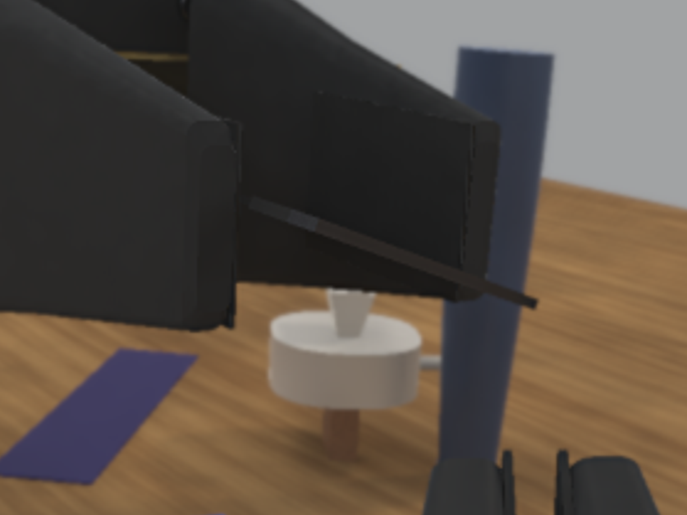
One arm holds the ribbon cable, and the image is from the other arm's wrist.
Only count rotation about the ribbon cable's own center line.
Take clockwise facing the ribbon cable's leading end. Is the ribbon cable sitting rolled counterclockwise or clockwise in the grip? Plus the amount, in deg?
19 degrees clockwise
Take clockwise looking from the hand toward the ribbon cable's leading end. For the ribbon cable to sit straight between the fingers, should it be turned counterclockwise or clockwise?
Clockwise
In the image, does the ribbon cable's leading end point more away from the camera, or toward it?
Toward
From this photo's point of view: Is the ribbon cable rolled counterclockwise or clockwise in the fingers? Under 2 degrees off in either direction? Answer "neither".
Clockwise
